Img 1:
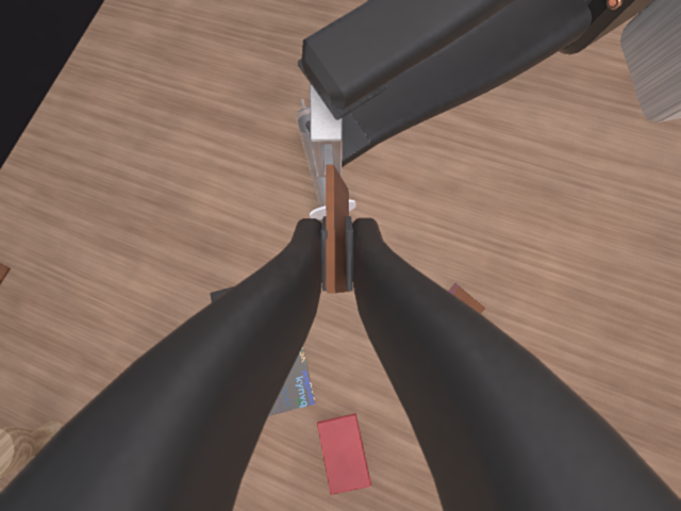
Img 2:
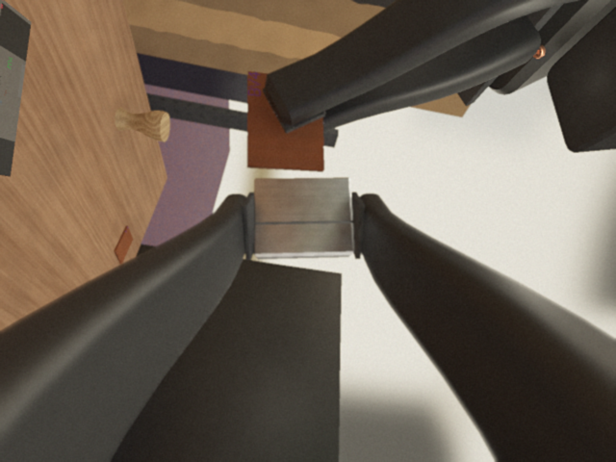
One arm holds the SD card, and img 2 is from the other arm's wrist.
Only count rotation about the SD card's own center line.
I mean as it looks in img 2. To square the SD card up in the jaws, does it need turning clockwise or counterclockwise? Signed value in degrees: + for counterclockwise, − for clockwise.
10

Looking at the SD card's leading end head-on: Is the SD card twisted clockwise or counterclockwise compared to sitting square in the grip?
clockwise
